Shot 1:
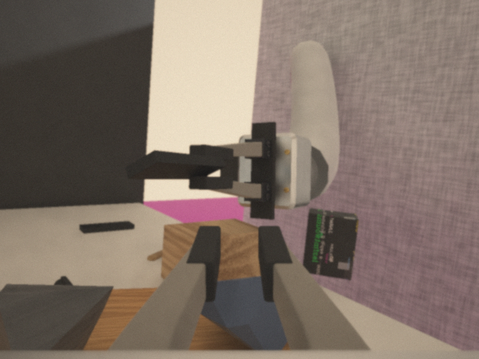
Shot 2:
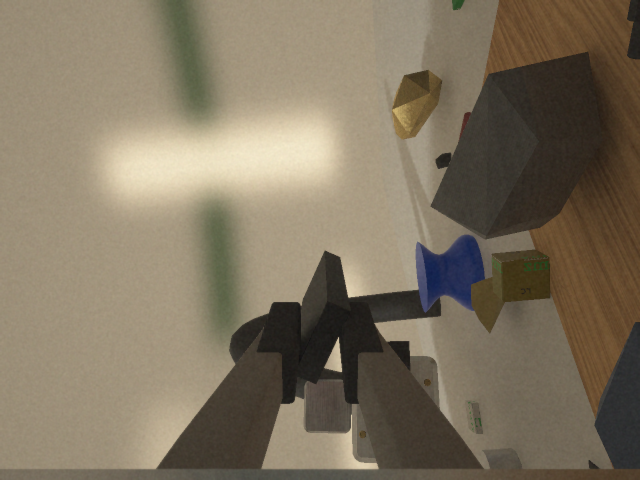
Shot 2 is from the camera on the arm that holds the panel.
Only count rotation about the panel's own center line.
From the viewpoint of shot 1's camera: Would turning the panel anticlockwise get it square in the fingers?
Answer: no
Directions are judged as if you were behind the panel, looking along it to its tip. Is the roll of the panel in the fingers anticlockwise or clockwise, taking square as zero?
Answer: clockwise
